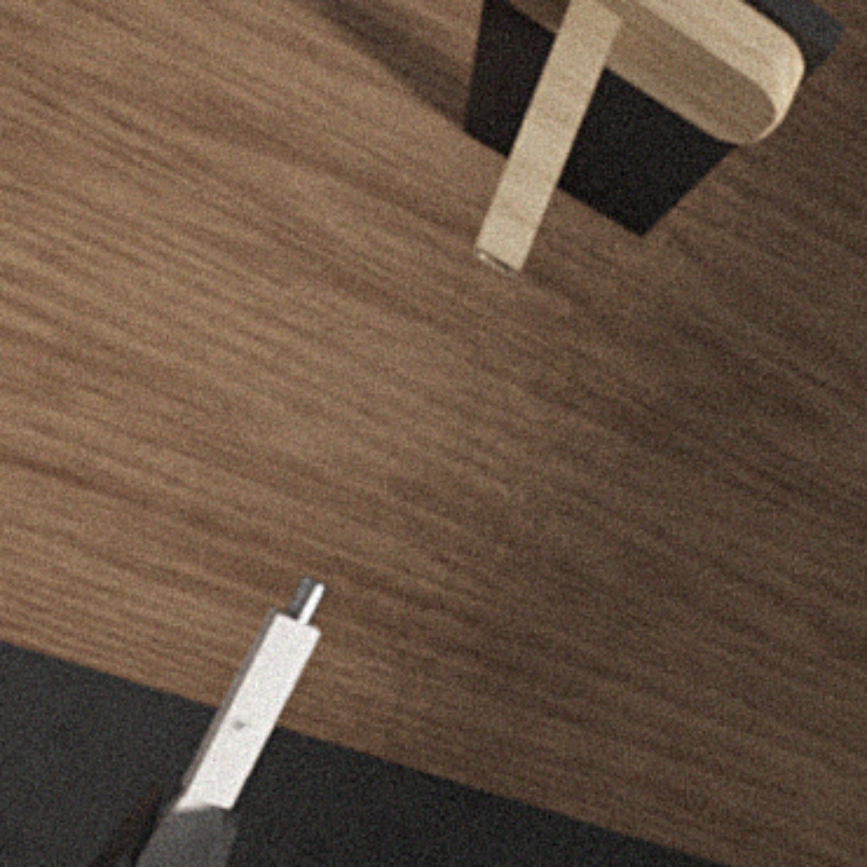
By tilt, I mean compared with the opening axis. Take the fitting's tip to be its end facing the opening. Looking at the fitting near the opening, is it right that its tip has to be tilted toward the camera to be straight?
Yes
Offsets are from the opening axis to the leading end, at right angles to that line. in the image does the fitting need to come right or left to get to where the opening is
right
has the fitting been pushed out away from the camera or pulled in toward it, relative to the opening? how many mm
pulled in toward the camera, 3.2 mm
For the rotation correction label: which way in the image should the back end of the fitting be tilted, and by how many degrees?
Right, 6°
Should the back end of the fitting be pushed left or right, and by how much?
Right, 6°
